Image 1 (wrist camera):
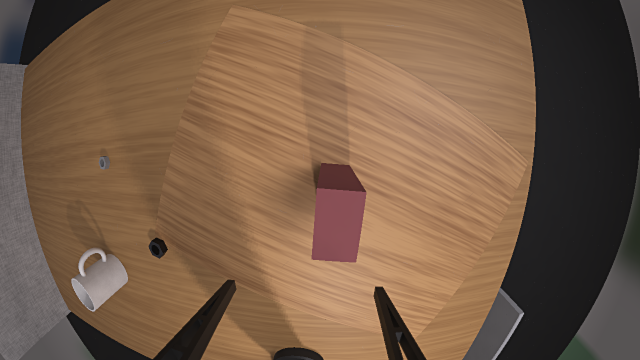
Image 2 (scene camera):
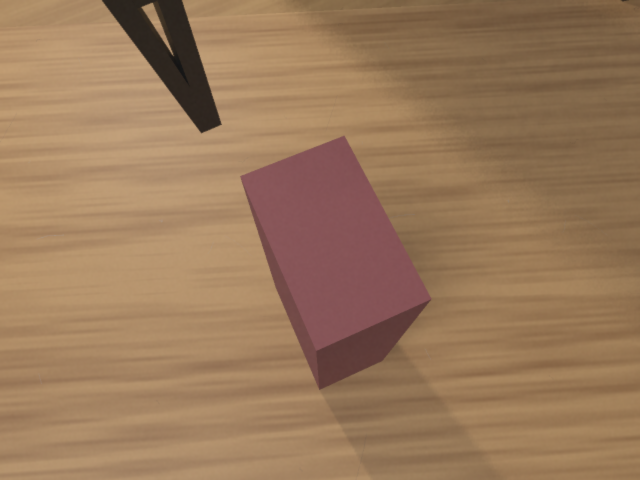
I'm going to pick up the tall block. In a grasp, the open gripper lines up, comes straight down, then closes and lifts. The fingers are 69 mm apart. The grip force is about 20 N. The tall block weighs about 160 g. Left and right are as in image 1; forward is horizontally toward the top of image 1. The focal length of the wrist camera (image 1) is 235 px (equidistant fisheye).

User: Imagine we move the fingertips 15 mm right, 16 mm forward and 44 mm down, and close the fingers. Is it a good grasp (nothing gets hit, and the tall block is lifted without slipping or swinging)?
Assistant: No

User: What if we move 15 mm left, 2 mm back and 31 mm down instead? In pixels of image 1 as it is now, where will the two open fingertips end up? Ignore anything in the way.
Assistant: (230, 255) and (339, 261)

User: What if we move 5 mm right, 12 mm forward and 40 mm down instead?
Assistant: (261, 232) and (372, 235)

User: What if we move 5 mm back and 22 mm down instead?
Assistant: (249, 270) and (367, 274)

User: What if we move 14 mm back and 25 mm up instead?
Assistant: (224, 339) and (379, 348)
